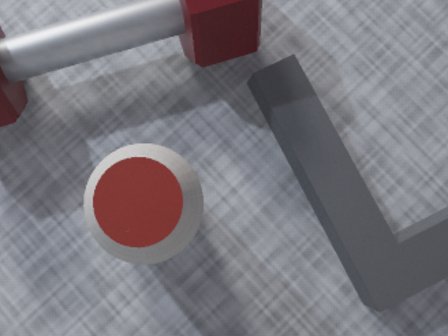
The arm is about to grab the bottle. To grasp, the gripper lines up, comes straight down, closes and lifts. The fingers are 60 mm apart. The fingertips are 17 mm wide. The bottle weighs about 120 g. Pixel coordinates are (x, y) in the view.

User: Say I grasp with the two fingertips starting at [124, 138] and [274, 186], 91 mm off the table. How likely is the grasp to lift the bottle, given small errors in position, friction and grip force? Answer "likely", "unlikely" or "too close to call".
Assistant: unlikely
